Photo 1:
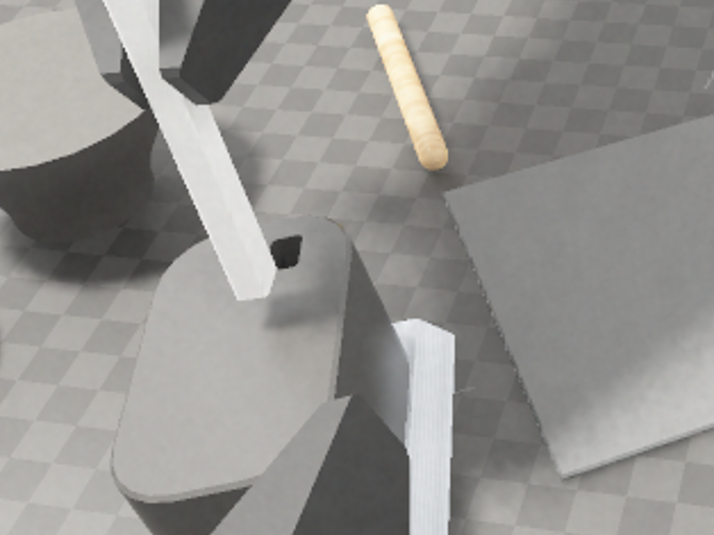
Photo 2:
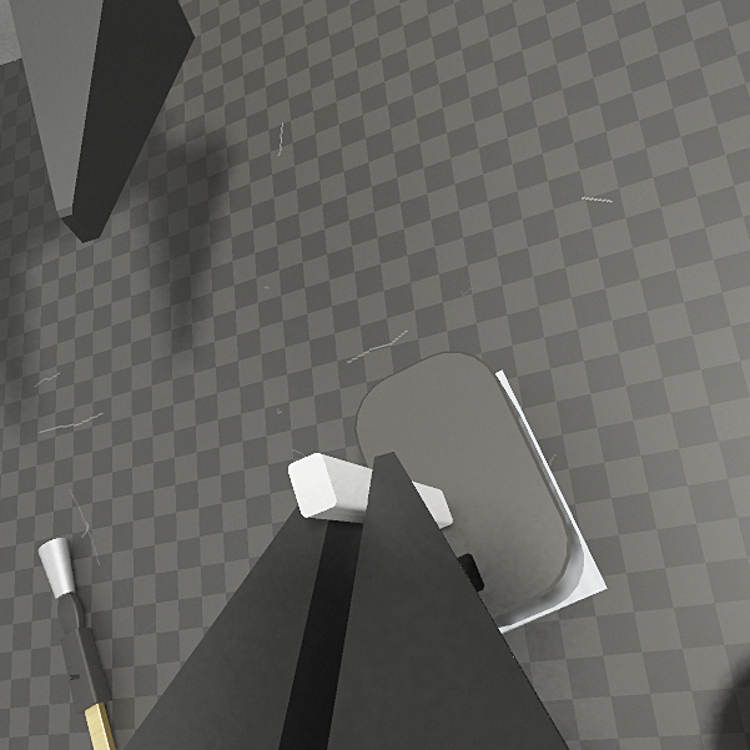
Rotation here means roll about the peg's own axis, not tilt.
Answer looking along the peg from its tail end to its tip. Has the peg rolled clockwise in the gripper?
no

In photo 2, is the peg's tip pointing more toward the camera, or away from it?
away

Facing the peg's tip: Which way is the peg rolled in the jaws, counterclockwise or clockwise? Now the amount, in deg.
clockwise, 8°

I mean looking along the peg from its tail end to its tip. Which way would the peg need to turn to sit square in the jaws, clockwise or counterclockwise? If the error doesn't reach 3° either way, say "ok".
clockwise

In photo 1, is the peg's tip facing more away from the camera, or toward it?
away
